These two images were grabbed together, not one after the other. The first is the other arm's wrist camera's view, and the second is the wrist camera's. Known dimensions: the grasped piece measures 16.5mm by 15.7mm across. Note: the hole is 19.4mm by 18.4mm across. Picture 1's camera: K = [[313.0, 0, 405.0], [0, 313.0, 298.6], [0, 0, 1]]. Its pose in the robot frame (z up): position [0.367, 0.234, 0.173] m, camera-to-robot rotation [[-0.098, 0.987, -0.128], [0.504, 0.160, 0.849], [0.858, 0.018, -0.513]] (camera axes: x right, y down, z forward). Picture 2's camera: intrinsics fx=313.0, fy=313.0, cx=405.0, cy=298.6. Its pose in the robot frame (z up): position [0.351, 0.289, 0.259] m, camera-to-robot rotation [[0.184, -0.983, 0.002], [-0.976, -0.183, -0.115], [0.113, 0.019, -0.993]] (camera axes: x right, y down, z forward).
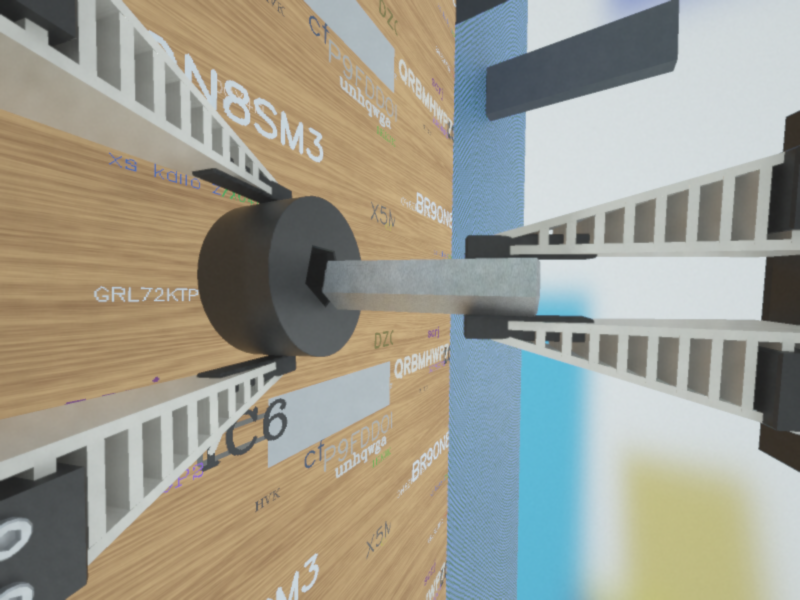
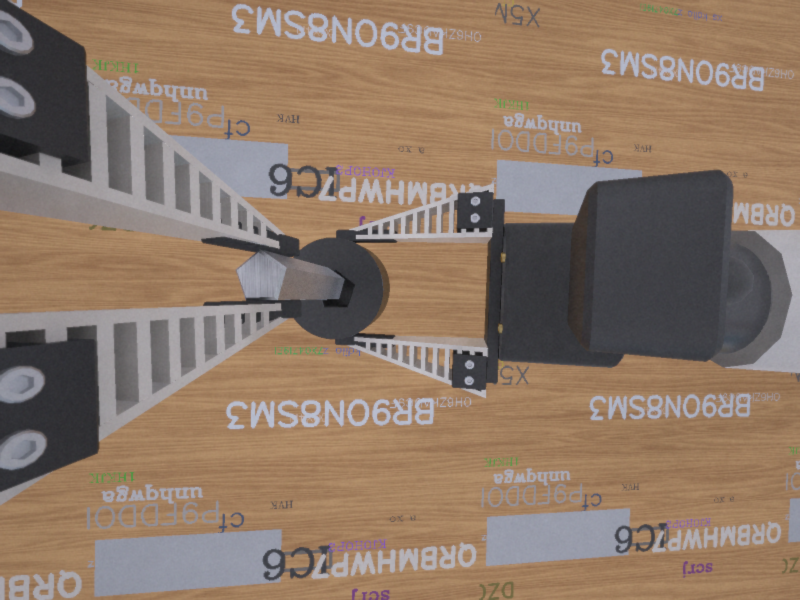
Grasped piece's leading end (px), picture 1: [334, 283]
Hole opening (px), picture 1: [324, 274]
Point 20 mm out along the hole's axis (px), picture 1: [380, 271]
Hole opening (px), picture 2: [335, 290]
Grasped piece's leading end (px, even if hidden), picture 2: [329, 285]
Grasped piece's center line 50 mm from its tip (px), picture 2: [279, 279]
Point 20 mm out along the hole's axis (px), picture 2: [321, 291]
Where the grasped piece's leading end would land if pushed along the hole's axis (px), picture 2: [330, 285]
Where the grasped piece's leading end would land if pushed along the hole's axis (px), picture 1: [329, 283]
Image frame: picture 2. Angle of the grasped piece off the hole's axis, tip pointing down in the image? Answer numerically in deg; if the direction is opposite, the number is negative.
3.1
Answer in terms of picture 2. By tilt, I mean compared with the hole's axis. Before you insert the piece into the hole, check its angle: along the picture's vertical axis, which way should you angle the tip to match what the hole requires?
Up
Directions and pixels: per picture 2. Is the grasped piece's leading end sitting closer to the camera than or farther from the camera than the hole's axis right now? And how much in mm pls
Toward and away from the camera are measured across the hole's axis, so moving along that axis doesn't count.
Farther, 2 mm
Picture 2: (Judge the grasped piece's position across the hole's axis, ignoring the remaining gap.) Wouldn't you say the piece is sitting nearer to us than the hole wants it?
No
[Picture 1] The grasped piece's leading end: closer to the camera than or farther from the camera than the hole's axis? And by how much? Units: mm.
Farther, 2 mm
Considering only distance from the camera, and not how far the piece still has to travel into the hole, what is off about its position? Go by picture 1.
It is too far from the camera
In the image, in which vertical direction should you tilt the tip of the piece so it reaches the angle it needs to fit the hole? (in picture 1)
Down
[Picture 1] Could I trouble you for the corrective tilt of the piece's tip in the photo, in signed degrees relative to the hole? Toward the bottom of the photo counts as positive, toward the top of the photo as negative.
+3.1°
